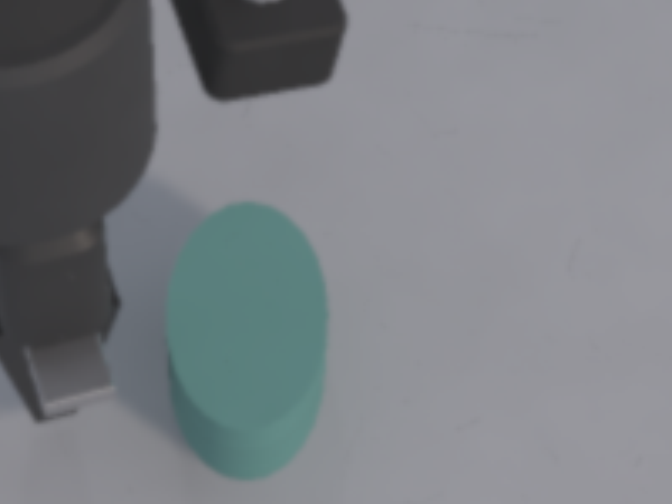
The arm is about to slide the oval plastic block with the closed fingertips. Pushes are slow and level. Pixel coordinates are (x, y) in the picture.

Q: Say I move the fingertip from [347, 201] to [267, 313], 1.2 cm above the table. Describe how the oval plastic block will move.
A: It slides along with almost no turn.
